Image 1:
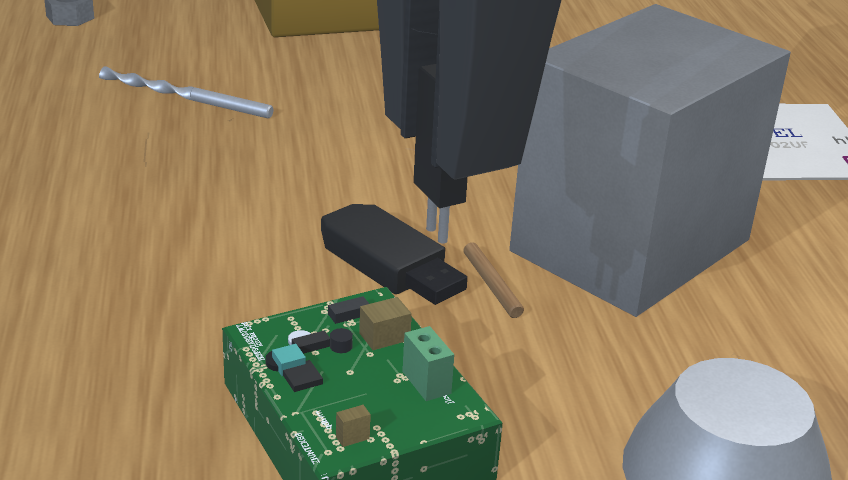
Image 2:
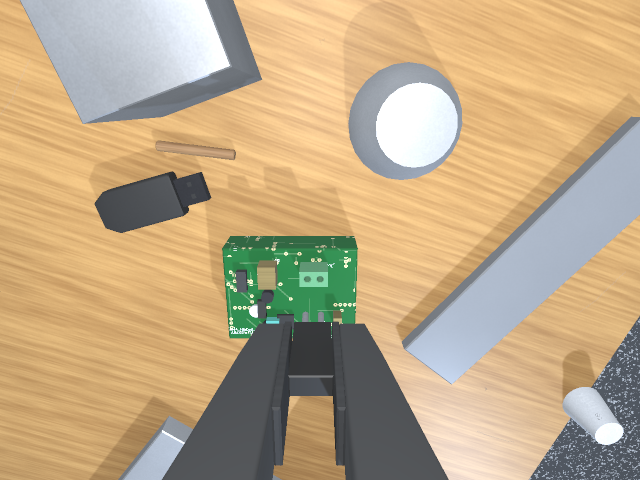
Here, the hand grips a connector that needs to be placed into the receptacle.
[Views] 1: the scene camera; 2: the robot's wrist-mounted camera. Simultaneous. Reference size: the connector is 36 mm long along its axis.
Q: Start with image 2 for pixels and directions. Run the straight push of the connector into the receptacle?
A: Yes. It's lined up and straight, so push it straight in.
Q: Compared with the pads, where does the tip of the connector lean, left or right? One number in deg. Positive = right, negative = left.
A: 0
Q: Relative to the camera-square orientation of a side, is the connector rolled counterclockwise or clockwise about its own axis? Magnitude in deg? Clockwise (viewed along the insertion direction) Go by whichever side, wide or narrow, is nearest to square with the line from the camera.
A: Counterclockwise, 2 degrees
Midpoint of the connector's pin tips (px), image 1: (436, 234)
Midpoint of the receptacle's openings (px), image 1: (429, 343)
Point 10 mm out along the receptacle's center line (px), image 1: (431, 306)
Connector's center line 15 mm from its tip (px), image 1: (440, 171)
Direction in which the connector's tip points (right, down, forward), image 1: [-0.05, 0.85, 0.53]
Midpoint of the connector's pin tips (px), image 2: (313, 314)
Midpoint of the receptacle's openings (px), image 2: (313, 279)
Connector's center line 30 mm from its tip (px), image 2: (311, 371)
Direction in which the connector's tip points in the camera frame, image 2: [0.00, -0.32, 0.95]
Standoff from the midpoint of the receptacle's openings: 28.2 mm
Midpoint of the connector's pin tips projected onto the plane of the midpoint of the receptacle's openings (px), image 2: (314, 279)
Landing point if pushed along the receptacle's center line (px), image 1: (429, 344)
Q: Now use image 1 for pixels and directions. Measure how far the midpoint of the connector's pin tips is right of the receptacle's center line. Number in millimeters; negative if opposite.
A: 0.1
